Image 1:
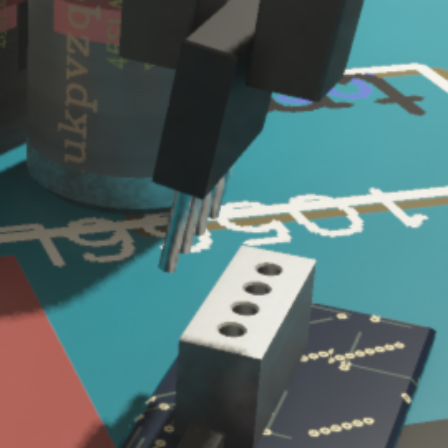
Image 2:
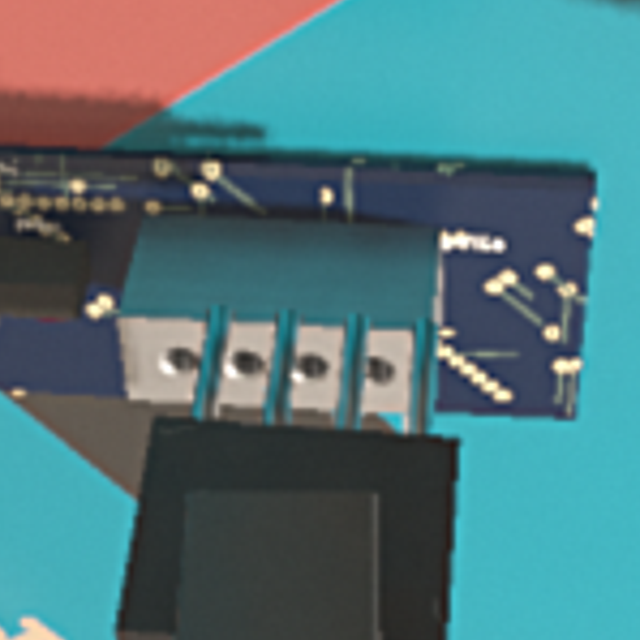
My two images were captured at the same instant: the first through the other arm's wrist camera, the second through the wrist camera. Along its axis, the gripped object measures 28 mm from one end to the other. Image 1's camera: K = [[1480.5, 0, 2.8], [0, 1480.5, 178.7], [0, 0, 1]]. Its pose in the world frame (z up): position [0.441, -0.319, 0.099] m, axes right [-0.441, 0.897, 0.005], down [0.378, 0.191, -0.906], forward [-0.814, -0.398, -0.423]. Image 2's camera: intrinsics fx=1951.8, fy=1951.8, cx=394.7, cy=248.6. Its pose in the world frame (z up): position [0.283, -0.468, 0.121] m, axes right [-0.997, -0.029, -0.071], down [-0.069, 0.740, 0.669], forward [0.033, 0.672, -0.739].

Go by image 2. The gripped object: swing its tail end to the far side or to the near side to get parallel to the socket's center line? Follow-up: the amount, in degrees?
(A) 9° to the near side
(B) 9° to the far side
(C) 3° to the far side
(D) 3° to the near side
A

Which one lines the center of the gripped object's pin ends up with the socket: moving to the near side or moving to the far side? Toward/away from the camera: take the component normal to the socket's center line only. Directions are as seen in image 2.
far side

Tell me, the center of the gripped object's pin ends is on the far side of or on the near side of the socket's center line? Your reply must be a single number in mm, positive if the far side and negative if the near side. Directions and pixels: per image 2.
-9.4

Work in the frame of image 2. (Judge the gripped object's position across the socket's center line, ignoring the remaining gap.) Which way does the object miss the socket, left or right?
right

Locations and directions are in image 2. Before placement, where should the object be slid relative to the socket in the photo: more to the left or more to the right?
It should be slid more to the left.
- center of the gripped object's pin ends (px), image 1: x=189, y=240
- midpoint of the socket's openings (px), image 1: x=250, y=298
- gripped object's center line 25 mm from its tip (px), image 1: x=235, y=46
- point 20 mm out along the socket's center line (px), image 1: x=264, y=137
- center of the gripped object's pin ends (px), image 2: x=323, y=319
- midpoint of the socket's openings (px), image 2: x=277, y=367
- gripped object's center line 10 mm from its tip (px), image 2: x=309, y=432
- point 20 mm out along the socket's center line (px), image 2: x=244, y=569
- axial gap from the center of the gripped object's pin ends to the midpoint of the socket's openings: 3.5 mm
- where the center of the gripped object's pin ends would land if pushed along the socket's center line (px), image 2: x=327, y=286
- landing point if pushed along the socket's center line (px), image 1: x=187, y=266

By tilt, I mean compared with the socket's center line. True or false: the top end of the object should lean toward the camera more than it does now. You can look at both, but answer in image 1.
False

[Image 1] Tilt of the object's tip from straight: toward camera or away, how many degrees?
Away, 2°
